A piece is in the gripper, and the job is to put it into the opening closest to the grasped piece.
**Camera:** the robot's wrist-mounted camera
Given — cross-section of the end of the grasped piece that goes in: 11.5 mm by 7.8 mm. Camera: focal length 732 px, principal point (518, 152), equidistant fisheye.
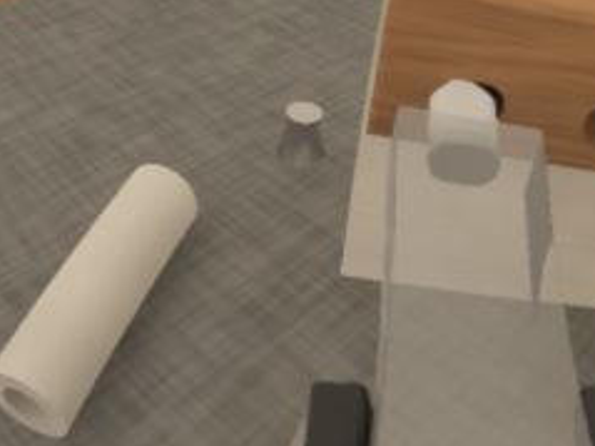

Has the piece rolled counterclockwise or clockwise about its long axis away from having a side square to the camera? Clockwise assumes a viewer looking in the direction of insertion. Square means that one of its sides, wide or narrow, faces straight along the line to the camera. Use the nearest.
clockwise
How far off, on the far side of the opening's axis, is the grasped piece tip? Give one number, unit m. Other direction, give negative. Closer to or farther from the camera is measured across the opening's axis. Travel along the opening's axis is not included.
-0.003
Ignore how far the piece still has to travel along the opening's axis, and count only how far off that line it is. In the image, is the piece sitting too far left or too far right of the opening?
Left
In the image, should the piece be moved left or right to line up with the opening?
Right
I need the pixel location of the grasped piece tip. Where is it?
(461, 89)
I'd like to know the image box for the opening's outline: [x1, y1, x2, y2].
[434, 79, 504, 124]
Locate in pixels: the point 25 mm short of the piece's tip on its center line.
(464, 175)
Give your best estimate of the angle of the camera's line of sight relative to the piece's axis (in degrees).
31
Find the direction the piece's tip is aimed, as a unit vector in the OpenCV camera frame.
[-0.08, -0.59, 0.80]
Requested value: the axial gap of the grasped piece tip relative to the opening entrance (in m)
0.000
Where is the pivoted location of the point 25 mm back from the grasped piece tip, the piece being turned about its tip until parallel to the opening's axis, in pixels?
(462, 176)
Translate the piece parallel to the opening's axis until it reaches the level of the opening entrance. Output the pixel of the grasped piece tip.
(461, 89)
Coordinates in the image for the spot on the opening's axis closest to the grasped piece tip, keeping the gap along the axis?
(469, 103)
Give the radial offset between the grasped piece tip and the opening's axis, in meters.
0.003
